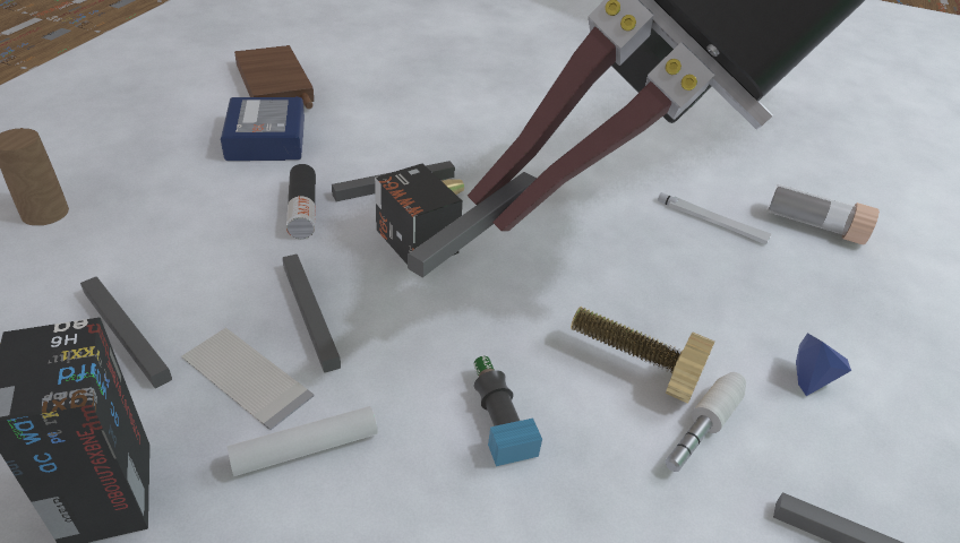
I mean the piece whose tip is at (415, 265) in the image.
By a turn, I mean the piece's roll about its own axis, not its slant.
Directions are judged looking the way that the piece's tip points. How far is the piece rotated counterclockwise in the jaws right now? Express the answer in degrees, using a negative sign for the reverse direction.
-26
